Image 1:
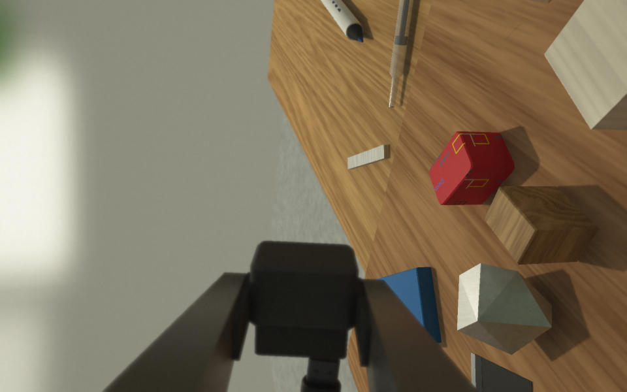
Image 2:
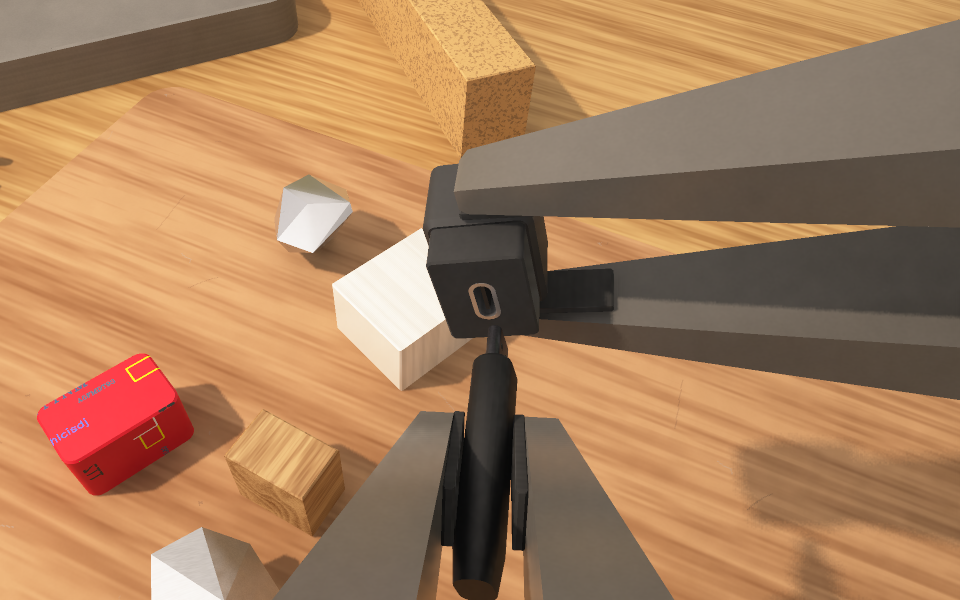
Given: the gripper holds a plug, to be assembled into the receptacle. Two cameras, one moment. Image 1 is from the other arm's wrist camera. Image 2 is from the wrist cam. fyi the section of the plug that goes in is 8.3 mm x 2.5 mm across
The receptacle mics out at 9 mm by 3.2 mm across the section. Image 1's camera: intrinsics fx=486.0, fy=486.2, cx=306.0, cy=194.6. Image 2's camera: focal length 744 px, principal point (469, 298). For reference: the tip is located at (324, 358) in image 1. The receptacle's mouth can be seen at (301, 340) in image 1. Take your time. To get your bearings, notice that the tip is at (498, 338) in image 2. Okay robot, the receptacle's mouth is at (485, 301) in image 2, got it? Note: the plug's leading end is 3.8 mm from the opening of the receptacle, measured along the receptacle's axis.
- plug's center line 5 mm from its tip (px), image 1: (322, 374)
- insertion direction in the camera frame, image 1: [0.05, -0.97, -0.22]
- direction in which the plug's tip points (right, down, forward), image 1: [0.10, -0.97, -0.24]
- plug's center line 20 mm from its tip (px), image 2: (489, 433)
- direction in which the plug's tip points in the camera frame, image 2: [0.10, -0.75, 0.65]
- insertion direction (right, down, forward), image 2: [0.07, -0.79, 0.61]
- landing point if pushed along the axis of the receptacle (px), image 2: (499, 321)
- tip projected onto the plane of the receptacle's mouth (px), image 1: (325, 344)
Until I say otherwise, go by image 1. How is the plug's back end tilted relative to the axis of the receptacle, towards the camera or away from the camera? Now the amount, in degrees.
1° away
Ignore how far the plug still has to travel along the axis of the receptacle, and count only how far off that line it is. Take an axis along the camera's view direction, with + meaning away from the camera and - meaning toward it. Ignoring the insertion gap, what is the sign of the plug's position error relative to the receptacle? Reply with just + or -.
-
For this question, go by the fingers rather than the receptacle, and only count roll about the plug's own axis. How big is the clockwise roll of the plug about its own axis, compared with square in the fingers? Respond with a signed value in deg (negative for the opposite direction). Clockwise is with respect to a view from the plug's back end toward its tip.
-14
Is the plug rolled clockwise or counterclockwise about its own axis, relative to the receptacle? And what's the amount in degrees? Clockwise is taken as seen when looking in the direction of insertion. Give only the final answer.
2° counterclockwise
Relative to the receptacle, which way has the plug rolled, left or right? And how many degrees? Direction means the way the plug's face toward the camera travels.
2° left
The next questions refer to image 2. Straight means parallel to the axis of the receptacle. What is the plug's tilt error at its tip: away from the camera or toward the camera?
The tip is off by 3° away from the camera.
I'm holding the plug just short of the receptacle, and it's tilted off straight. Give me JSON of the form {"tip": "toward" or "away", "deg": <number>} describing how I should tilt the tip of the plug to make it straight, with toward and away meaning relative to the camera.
{"tip": "toward", "deg": 3}
